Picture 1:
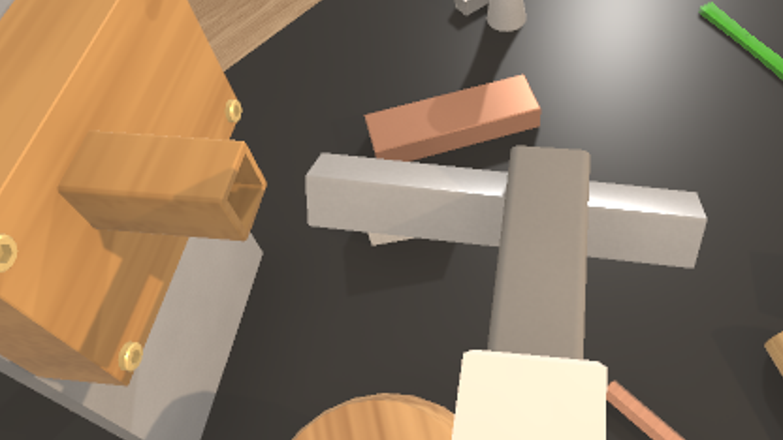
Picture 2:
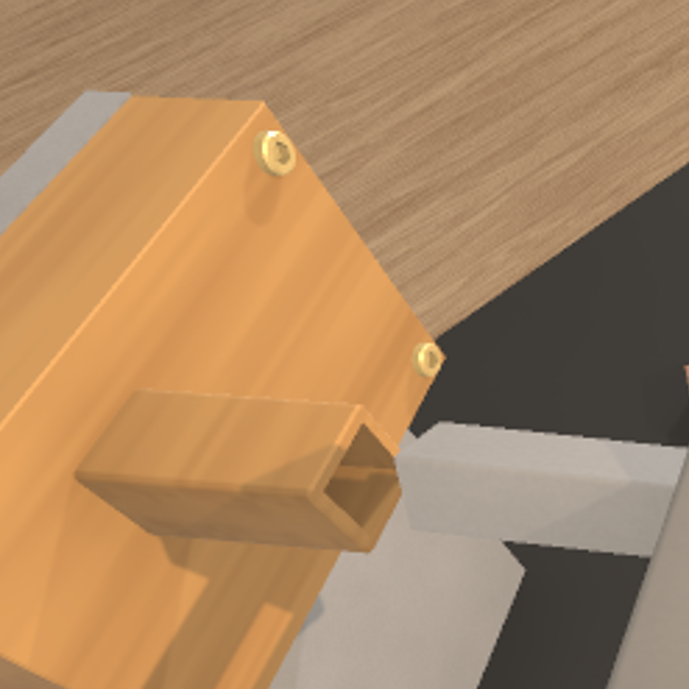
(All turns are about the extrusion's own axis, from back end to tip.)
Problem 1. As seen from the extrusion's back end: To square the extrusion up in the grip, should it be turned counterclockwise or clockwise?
counterclockwise
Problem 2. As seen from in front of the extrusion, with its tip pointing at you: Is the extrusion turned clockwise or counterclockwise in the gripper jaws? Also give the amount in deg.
counterclockwise, 27°
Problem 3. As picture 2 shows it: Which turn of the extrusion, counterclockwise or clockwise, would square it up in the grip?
counterclockwise
